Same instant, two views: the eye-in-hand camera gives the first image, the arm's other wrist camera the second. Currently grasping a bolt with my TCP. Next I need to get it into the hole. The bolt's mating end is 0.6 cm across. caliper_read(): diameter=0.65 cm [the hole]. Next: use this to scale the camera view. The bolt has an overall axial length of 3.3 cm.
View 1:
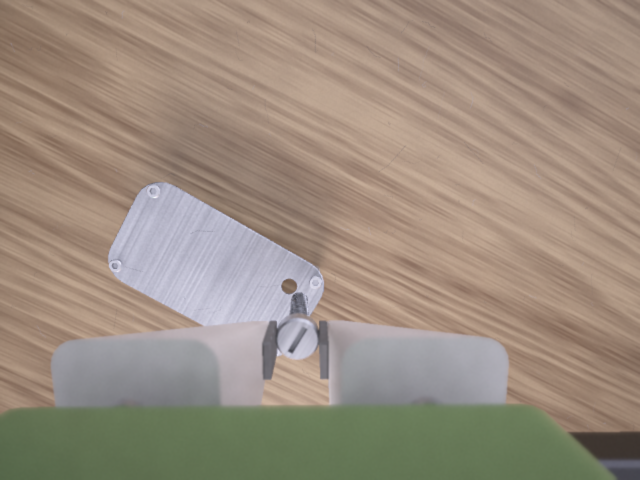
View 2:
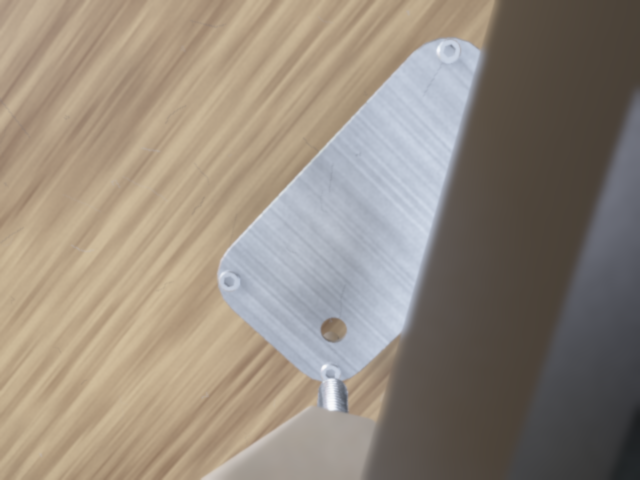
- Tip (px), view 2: (333, 390)
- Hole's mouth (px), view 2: (333, 330)
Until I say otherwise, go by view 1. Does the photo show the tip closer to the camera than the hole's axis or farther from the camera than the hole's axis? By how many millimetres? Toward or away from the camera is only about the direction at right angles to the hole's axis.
Closer, 2 mm
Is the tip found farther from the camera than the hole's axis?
No
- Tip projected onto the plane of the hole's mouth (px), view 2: (332, 349)
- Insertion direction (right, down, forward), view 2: [0.02, -0.17, 0.98]
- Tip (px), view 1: (299, 299)
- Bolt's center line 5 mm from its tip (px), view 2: (332, 404)
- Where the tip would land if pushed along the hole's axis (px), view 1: (301, 284)
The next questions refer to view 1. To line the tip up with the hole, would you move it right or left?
Left
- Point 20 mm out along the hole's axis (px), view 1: (285, 301)
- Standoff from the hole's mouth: 21 mm
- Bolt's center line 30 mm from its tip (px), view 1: (297, 335)
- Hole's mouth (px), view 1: (289, 286)
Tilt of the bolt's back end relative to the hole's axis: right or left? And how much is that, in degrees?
Right, 1°
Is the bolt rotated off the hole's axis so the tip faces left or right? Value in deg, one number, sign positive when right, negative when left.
-1
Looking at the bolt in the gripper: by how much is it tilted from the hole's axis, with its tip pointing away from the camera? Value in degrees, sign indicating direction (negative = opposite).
-1
